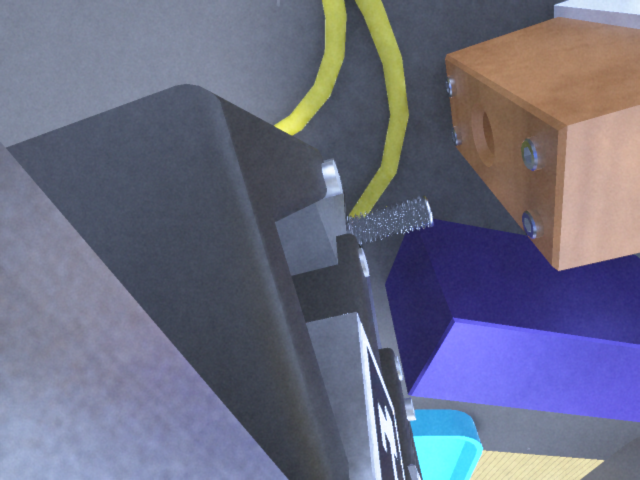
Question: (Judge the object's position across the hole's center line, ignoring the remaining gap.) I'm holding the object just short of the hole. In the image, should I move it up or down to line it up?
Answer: up
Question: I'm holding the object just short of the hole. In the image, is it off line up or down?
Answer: down
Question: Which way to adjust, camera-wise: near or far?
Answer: Near.
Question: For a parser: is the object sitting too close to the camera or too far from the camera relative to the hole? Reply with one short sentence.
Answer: It is too far from the camera.
